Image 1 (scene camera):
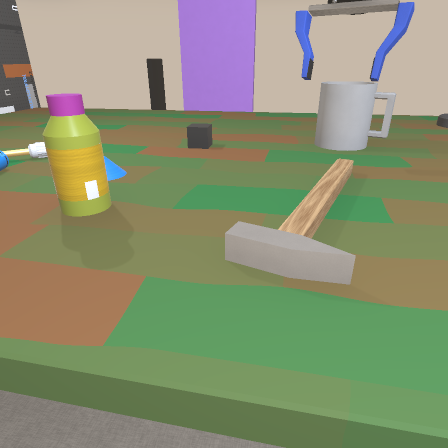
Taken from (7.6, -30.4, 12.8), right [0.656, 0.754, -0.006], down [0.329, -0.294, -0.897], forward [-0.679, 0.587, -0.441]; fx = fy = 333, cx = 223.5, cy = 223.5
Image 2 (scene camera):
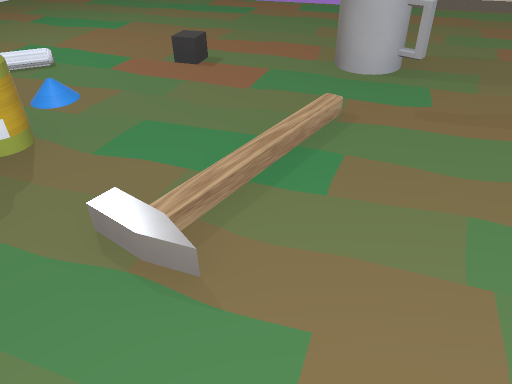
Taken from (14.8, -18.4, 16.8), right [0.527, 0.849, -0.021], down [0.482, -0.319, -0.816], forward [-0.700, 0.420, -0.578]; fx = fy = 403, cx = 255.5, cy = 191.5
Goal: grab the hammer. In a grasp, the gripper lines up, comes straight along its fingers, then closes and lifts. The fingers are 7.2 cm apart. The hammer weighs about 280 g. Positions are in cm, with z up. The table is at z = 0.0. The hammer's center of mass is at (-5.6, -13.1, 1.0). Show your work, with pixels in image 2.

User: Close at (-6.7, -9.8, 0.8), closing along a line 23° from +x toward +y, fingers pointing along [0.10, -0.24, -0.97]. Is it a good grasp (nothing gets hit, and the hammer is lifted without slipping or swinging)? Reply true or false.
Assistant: Open fingertips: (166, 174) and (245, 207)
Their height above the table: 0.8 cm
Way in: clear.
The fingers overlap it by 1.0 cm from their tips.
Width at the pads: 1.9 cm
Once gripped, the pads press on it head-on.
Weight: about 280 g
Center of mass: (163, 212)
The pads can hold that.
Answer: true
